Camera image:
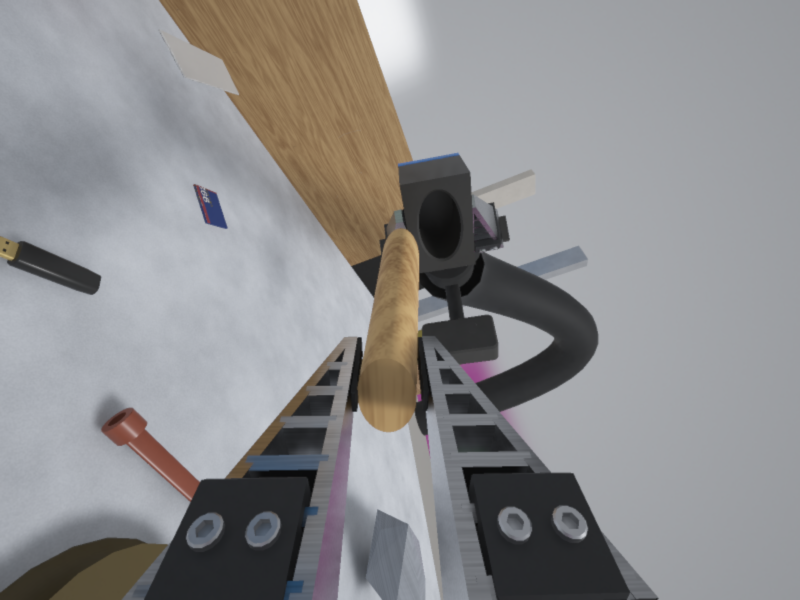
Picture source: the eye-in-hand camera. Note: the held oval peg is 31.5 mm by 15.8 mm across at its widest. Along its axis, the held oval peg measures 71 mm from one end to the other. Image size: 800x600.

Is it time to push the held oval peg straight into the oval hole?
No. Tilt the held oval peg's back end 5° right, pivoting on its tip. Turn it 11° counterclockwise, as seen from its back end. Shift the held oval peg 2.01 cm right. Then push it straight in.
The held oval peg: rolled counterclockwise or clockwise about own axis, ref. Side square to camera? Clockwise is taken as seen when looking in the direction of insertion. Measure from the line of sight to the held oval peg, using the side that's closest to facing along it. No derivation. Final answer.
Counterclockwise
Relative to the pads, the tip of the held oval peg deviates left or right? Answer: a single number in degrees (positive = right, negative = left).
5
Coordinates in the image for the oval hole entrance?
(440, 227)
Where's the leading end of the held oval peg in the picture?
(400, 262)
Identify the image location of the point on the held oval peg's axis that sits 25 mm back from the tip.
(397, 297)
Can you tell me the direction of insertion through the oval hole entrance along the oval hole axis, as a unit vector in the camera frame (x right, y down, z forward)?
[-0.02, -0.59, 0.81]
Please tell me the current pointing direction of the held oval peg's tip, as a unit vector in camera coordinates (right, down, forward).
[0.05, -0.61, 0.79]
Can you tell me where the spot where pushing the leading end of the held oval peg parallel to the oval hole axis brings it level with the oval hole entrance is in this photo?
(399, 234)
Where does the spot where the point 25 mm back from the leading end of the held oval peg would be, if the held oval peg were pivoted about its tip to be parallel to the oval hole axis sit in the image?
(402, 296)
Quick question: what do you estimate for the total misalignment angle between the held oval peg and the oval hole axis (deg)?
5
